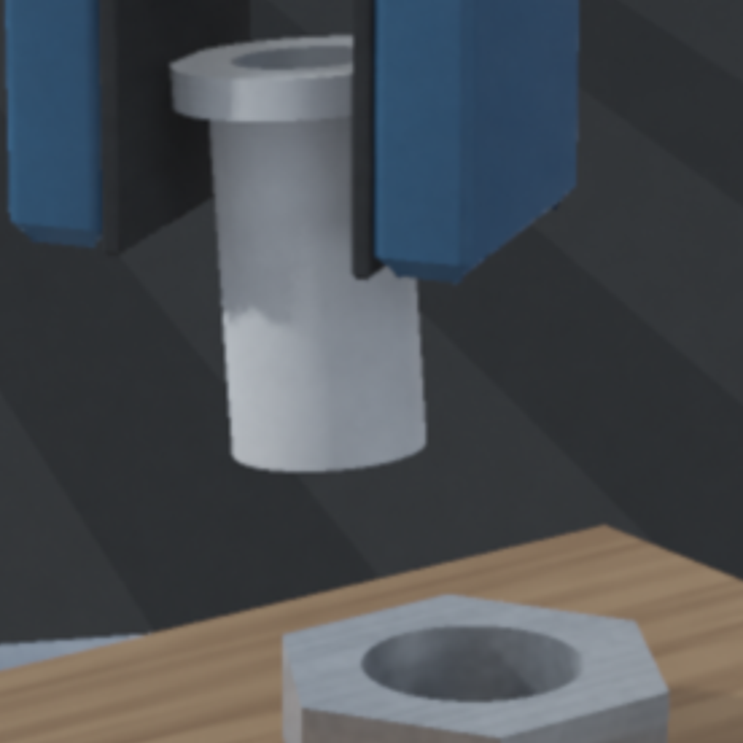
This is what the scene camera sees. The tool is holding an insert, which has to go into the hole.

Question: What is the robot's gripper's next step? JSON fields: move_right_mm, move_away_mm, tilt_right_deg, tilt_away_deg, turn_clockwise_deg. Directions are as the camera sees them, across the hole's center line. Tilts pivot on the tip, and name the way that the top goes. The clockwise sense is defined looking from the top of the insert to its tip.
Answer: {"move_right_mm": 7.1, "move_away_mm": -6.0, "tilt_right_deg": 4, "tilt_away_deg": -4, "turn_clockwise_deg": 0}
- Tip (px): (329, 447)
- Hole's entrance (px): (473, 663)
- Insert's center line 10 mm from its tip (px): (316, 249)
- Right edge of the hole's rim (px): (584, 662)
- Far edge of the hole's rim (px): (471, 625)
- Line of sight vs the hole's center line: 70°
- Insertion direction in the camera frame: [-0.03, 0.96, 0.28]
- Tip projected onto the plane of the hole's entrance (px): (330, 621)
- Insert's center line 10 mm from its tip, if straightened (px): (329, 252)
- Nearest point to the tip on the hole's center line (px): (474, 484)
